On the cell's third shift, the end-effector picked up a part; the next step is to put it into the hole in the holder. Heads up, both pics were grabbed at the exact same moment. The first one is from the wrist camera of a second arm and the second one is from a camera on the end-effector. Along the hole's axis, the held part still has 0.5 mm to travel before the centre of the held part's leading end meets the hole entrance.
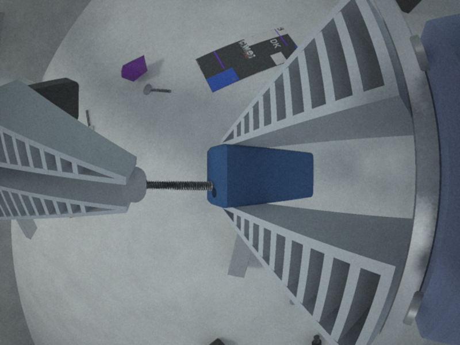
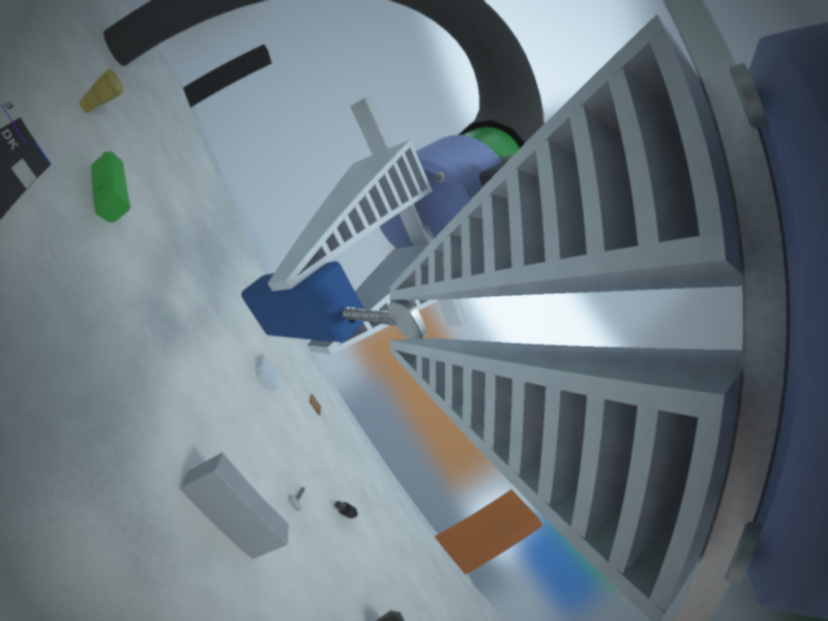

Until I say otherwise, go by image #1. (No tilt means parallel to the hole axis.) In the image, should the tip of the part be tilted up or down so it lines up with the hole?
up

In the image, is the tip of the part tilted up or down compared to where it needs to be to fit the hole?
down

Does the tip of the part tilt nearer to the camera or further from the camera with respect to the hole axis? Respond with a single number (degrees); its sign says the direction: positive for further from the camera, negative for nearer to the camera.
-8.9

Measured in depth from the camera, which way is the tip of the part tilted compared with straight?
Toward the camera

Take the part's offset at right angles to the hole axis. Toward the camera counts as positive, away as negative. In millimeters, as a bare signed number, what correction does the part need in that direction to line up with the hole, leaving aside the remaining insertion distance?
1.0

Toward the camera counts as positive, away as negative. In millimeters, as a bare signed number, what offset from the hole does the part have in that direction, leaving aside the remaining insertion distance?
-1.0
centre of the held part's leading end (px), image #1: (211, 186)
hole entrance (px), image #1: (214, 192)
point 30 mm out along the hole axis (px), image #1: (138, 195)
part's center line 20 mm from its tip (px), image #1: (162, 185)
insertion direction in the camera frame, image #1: [0.86, 0.00, 0.51]
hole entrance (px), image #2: (351, 317)
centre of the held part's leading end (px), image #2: (347, 313)
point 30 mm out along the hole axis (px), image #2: (419, 317)
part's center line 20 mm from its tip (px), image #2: (382, 317)
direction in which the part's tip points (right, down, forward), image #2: [-0.67, -0.06, 0.74]
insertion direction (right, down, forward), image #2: [-0.77, 0.01, 0.63]
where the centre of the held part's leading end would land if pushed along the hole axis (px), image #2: (346, 313)
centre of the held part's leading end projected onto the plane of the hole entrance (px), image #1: (212, 186)
